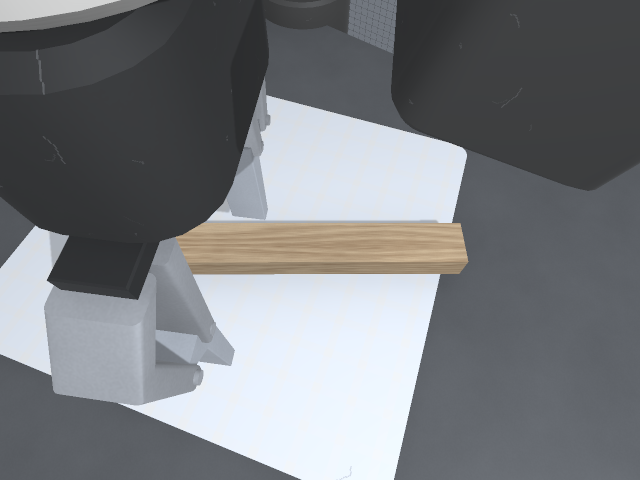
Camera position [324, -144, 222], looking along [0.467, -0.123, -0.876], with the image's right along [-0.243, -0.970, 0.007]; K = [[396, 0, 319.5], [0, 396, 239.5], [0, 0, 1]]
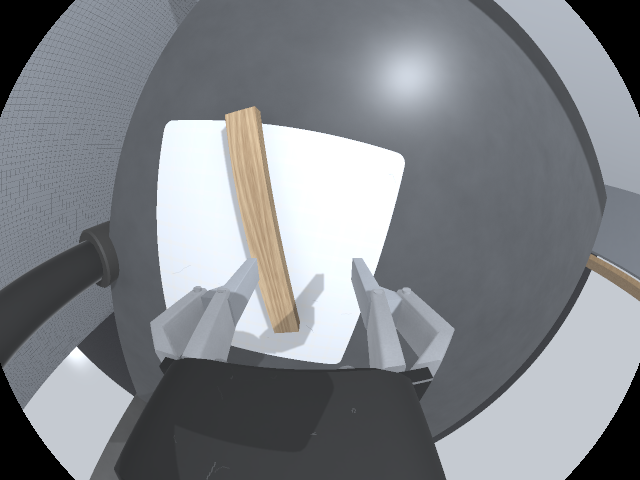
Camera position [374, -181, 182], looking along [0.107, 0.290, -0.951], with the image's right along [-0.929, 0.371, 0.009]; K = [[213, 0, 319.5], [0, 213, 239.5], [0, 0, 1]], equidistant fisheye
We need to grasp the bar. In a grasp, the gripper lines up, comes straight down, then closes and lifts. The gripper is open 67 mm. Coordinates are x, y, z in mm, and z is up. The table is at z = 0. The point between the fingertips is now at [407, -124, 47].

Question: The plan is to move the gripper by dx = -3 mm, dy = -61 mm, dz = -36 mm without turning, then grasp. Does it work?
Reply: No.

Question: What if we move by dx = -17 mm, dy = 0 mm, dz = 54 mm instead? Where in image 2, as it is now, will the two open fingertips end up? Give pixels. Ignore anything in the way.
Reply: [260, 306] and [398, 304]

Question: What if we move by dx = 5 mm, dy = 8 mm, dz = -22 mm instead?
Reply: [263, 267] and [344, 267]

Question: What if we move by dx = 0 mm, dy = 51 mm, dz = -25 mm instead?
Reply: [291, 304] and [364, 303]

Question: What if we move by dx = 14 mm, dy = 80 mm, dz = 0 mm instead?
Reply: [288, 347] and [363, 346]

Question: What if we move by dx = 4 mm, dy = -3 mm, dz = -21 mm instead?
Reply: [258, 255] and [341, 255]

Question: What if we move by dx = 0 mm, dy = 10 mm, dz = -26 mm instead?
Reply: [271, 266] and [351, 266]

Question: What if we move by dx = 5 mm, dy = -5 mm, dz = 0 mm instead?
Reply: [249, 265] and [343, 265]
